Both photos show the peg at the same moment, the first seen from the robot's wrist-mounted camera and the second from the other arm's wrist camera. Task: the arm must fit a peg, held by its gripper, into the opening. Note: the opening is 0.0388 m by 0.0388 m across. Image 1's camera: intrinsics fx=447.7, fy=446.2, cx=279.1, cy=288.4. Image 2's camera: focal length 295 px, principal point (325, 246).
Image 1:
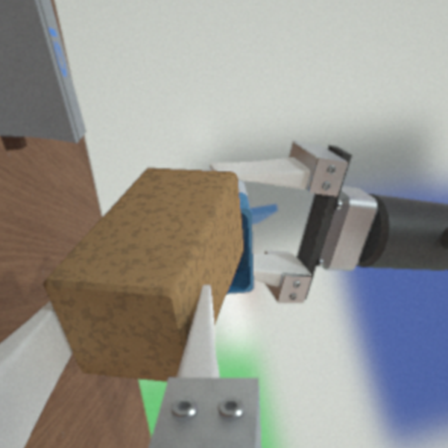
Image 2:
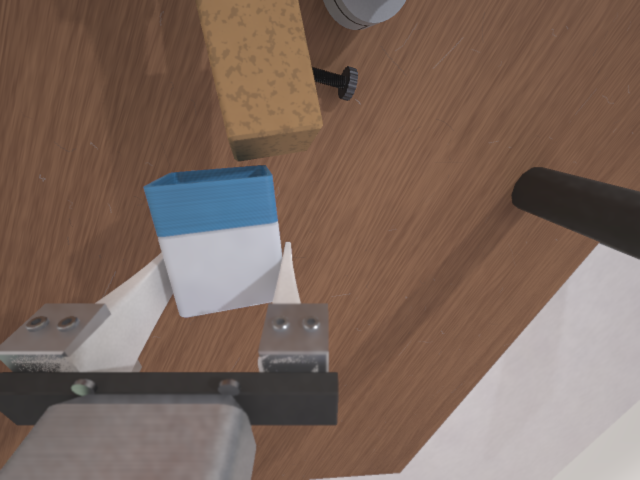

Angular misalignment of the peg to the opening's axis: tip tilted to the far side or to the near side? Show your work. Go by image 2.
If it were straight, the peg would be seen about 88° from end-on
It's seen about 104° from end-on
Its rear end leans 104 - 88 = 16° to the far side, so its tip points to the near side
=> near side

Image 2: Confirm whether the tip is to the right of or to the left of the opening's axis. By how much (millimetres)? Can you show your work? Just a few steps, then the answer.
Tip at (275, 146), opening at (215, 173)
Gap along the axis ≈ 8.6 mm
Pushed straight in, it lands at (277, 168)
Its miss has a component of 62.5 px right
Scale that way ≈ 2.53 px/mm
Offset = 62.5 / 2.53 = 24.7 mm
=> right, 24.7 mm

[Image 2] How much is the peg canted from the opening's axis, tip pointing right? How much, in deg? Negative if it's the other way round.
4
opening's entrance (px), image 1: (204, 256)
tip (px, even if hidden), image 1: (197, 210)
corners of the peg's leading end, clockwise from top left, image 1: (148, 169), (235, 173), (241, 248), (163, 243)
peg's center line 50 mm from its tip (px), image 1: (148, 293)
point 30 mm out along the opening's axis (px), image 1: (205, 296)
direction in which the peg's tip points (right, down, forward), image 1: [0.14, -0.62, 0.77]
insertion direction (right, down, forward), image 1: [-0.16, -0.55, 0.82]
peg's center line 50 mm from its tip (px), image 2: (246, 16)
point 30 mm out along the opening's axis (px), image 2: (199, 88)
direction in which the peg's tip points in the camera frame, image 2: [0.20, 0.97, 0.10]
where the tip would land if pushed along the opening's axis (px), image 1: (196, 202)

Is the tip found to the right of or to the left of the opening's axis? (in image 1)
left

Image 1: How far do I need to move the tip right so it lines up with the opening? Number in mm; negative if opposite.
2.3
